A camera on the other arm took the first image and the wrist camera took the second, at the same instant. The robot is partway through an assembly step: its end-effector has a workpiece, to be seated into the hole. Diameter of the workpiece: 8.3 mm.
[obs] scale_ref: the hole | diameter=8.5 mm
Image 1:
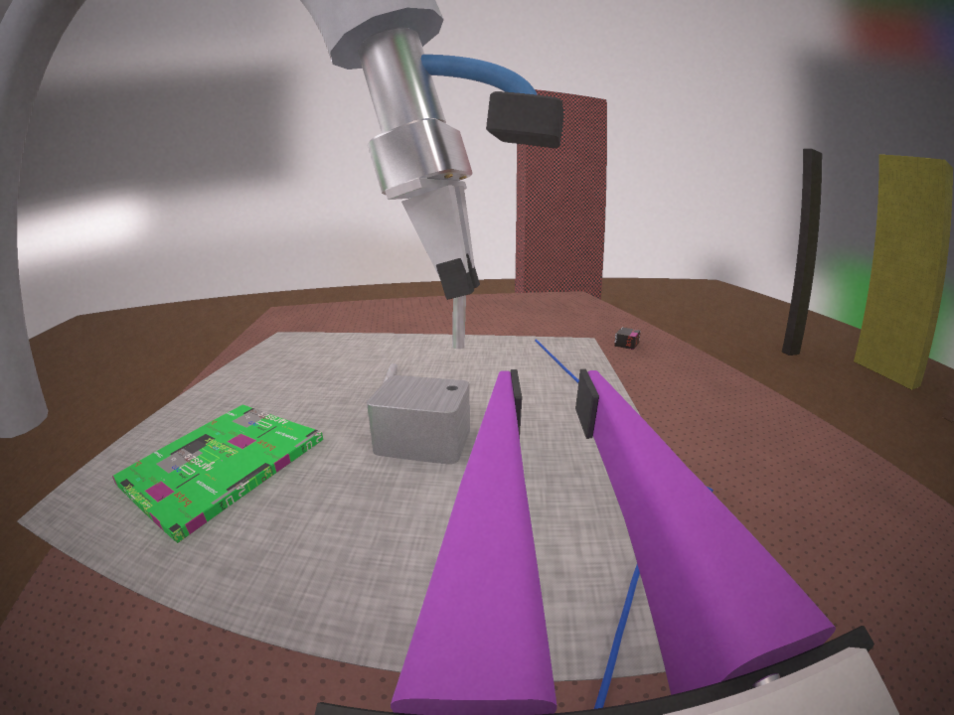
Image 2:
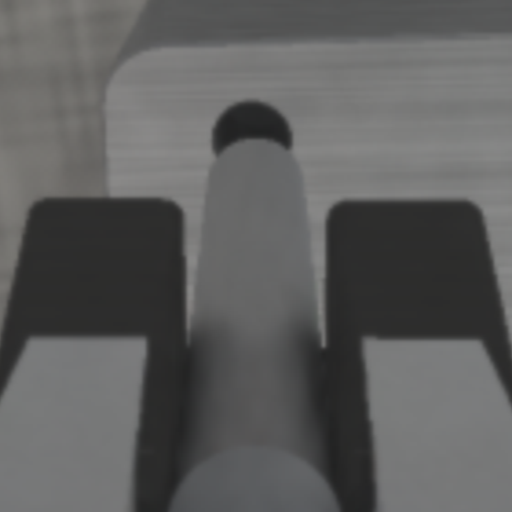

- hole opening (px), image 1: (452, 388)
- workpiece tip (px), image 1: (458, 346)
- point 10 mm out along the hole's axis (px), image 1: (451, 374)
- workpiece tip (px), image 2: (255, 186)
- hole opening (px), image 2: (251, 140)
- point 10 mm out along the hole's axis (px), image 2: (247, 169)
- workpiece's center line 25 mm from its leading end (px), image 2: (255, 285)
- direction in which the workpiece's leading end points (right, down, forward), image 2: [0.00, -0.07, 1.00]
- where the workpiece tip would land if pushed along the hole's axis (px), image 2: (267, 90)
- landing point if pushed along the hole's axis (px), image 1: (459, 389)
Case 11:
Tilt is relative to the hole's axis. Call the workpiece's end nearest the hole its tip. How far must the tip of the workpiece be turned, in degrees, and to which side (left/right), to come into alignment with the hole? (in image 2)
2 degrees, right
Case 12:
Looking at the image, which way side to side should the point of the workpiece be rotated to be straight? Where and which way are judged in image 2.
Right
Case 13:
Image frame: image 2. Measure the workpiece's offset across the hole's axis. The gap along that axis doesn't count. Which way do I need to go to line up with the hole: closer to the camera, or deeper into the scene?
Deeper into the scene.
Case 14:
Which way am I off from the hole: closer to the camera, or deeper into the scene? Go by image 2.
Closer to the camera.
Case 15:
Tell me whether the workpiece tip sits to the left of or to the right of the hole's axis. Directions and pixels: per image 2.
right
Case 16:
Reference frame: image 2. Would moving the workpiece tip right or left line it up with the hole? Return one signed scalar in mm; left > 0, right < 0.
0.9
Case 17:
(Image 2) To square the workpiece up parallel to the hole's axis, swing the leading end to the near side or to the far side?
near side
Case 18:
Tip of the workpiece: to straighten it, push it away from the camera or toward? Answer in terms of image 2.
Toward
